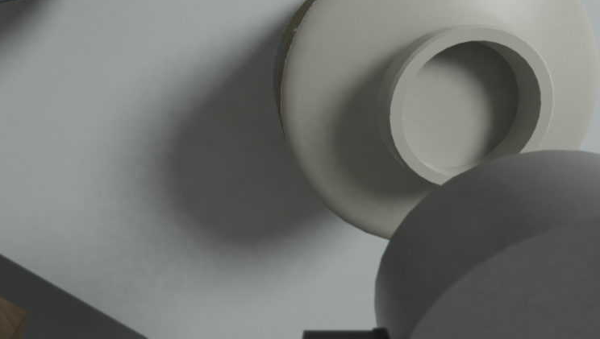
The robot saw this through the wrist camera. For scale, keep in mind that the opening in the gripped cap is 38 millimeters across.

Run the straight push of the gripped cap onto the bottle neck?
Not yet. Swing the gripped cap's rear end 9.6° right, pivoting on its leading end. Shift the gripped cap 10 mm right and 18 mm up in the image. Then guide it straight on.
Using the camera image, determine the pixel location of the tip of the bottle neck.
[471, 111]
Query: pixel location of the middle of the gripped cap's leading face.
[538, 304]
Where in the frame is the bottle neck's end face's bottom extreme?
[462, 188]
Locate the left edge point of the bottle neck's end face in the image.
[390, 111]
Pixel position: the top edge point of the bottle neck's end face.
[480, 27]
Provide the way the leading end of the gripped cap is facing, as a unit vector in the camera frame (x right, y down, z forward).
[0.17, -0.25, 0.95]
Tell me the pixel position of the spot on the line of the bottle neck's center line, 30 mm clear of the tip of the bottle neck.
[559, 142]
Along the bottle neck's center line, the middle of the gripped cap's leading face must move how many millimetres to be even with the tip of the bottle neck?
45 mm
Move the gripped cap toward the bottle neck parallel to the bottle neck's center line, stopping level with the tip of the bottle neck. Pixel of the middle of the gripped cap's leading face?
[419, 189]
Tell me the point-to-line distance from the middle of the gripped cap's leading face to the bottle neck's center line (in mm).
20
